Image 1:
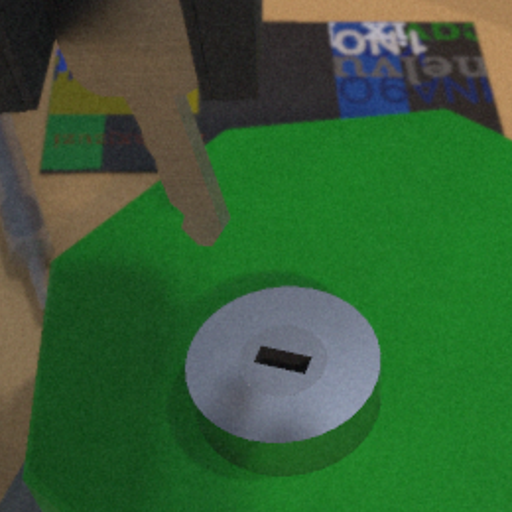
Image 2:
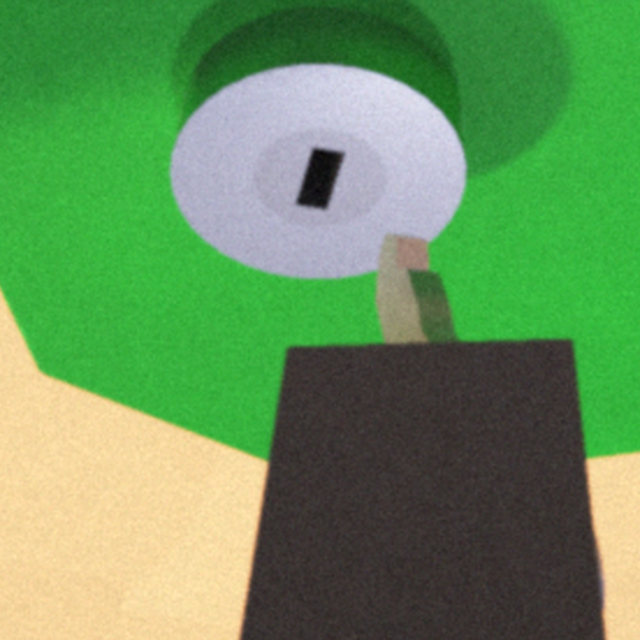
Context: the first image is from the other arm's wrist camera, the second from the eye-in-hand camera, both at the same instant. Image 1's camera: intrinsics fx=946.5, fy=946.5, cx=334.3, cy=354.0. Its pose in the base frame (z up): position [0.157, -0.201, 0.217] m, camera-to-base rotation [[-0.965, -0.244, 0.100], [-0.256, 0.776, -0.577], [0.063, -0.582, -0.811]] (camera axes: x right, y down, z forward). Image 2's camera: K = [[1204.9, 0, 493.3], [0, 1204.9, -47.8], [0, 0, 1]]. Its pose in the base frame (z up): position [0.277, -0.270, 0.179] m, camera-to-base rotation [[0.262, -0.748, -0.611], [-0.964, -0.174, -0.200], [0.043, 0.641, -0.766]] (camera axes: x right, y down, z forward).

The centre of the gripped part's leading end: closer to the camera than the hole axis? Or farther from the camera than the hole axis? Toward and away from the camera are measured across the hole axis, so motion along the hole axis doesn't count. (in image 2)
closer

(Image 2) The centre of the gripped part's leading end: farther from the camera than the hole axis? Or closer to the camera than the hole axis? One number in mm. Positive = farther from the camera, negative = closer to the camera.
-9.9
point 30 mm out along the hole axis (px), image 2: (304, 436)
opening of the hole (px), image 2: (320, 178)

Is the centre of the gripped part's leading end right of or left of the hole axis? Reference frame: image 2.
right
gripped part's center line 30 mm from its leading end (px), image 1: (134, 45)
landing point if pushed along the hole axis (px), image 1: (226, 320)
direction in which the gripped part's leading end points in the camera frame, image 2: [-0.24, -0.38, 0.89]
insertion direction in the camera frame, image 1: [0.05, 0.61, 0.79]
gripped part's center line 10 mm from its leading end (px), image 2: (418, 321)

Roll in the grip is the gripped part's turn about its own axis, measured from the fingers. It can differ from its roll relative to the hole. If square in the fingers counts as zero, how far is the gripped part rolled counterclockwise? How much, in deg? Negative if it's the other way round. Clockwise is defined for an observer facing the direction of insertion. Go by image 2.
-20.5

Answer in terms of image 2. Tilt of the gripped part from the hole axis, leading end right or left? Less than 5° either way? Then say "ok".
left
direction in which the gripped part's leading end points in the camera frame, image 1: [0.22, 0.72, 0.66]
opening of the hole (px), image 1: (282, 359)
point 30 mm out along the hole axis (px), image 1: (262, 218)

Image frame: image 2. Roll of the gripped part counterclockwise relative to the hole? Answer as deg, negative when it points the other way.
-2.0

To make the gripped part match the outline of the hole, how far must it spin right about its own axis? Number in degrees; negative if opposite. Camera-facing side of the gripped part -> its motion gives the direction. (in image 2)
-2.0
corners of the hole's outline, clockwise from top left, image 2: (312, 146), (345, 152), (327, 209), (295, 204)
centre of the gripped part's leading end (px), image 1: (209, 239)

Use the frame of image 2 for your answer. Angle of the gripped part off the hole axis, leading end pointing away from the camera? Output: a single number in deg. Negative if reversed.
11.0
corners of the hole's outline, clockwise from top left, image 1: (261, 345), (312, 357), (305, 374), (253, 362)
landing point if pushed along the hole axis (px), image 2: (395, 106)
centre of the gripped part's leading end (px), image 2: (397, 245)

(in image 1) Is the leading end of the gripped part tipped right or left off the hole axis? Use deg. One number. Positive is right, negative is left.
8.1

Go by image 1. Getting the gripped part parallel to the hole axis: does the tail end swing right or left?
right
